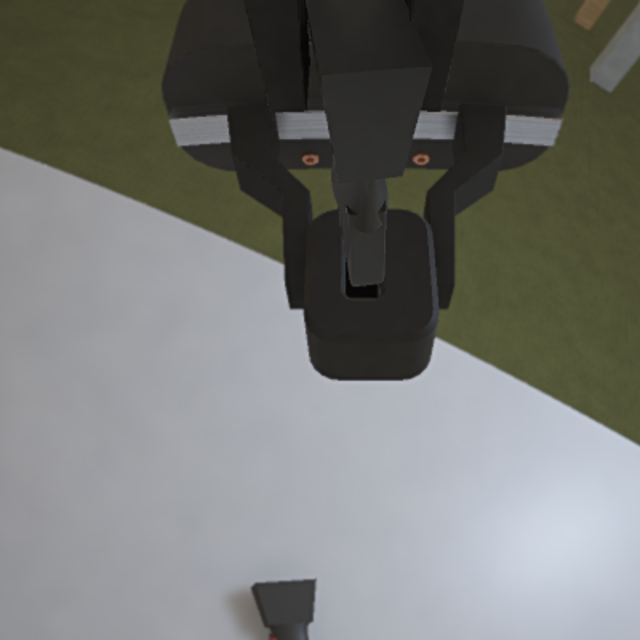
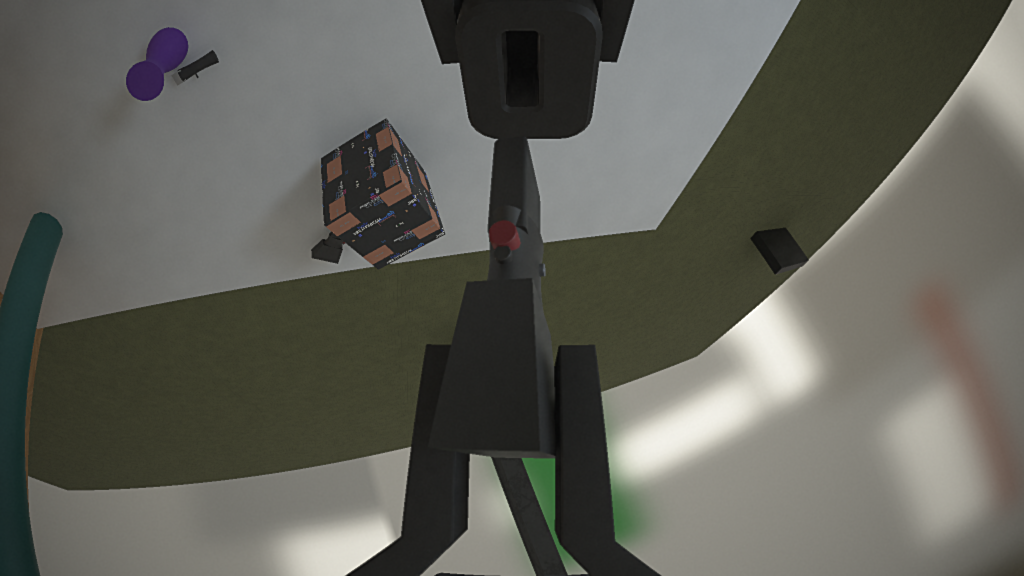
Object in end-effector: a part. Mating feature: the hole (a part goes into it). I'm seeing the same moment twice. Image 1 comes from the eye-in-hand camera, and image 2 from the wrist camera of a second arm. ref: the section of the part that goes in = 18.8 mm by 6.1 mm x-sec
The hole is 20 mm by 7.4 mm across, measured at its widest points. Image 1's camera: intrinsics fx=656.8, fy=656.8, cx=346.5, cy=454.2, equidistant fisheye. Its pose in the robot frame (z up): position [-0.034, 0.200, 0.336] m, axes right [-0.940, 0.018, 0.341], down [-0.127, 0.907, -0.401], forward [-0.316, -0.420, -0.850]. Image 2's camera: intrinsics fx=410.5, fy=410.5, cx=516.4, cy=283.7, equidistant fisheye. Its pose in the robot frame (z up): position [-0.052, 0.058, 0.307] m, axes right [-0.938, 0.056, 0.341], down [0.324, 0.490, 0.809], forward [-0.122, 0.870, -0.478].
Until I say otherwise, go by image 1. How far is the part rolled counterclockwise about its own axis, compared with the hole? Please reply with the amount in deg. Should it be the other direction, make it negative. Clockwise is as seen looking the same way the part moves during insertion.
+8

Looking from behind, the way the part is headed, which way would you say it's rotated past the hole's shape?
Counterclockwise.
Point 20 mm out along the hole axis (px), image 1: (363, 196)
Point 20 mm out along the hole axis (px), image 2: (520, 139)
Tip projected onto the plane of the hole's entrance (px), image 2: (519, 112)
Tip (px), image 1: (360, 247)

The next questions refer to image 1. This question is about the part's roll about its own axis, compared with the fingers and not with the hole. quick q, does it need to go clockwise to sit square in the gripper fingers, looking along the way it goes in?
yes

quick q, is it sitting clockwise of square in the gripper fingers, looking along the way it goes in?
no
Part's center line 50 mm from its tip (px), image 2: (511, 437)
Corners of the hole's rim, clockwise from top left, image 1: (346, 224), (378, 224), (380, 295), (345, 296)
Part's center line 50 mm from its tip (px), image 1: (355, 17)
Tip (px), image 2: (519, 169)

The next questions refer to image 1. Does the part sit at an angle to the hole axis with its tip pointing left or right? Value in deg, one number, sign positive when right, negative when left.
+1
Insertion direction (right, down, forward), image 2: [0.01, -0.90, 0.43]
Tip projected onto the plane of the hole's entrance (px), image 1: (360, 299)
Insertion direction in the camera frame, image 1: [0.02, 0.36, 0.93]

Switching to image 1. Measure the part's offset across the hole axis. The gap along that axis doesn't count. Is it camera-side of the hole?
Yes.

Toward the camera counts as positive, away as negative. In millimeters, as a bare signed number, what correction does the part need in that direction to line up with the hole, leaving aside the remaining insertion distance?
-11
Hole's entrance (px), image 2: (521, 73)
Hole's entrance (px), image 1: (362, 258)
